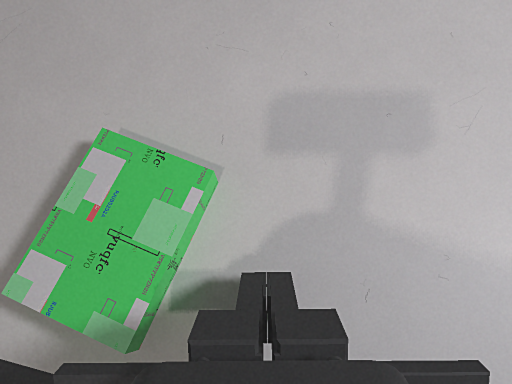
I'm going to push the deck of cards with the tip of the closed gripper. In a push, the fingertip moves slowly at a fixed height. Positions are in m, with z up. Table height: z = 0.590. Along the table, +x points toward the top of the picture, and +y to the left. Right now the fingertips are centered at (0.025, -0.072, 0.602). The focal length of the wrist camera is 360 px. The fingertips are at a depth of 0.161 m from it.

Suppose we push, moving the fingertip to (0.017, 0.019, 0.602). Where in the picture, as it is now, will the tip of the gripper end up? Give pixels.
(63, 313)

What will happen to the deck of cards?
It slides, and turns clockwise by about 40° (seen from above).
